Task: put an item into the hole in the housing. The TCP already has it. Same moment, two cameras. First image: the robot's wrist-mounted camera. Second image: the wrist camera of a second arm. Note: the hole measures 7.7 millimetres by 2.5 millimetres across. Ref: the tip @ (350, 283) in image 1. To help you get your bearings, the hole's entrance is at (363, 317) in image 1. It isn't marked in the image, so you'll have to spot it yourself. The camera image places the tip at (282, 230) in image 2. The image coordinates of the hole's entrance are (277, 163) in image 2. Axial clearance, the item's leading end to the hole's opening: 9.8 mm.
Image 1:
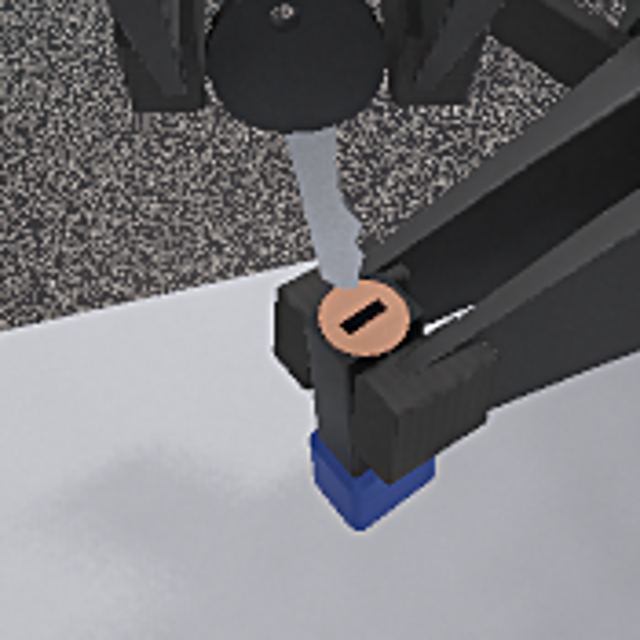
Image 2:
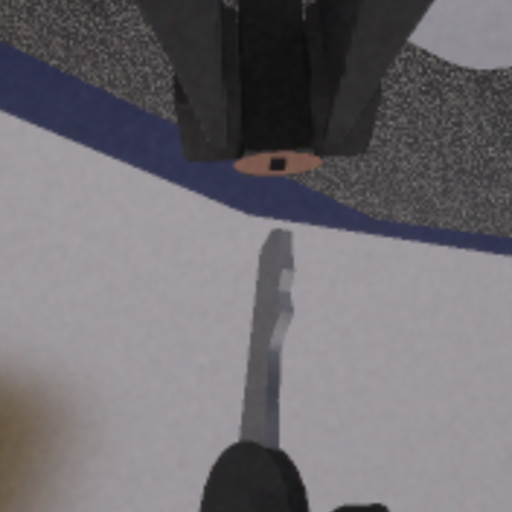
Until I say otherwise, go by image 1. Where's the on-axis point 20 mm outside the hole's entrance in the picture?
(357, 230)

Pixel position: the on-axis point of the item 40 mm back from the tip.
(297, 64)

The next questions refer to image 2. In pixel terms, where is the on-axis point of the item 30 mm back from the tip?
(259, 443)

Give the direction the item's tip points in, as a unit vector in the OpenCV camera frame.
[0.14, -0.94, 0.33]

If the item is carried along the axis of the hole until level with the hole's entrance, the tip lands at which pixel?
(278, 167)

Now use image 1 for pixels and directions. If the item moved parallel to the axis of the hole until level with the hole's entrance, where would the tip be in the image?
(353, 324)

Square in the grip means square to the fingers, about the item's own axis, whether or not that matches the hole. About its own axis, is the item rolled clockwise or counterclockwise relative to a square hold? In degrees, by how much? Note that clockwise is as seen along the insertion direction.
0°

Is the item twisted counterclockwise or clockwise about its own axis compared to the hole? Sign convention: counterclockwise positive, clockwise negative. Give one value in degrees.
-33

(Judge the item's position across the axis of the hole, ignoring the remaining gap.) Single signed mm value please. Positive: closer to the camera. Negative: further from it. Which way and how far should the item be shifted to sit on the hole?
-1.2

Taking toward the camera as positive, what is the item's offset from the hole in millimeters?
1.2 mm

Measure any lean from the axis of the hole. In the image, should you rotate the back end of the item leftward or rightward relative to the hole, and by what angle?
Rightward, 7°

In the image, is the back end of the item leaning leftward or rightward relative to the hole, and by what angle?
Leftward, 7°

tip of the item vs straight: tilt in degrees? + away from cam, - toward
-7°

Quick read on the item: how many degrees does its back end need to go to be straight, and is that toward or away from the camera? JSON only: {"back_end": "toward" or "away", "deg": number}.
{"back_end": "toward", "deg": 7}

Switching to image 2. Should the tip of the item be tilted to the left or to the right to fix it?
The tip should be tilted to the left.

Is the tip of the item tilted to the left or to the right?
The tip is tilted to the right.
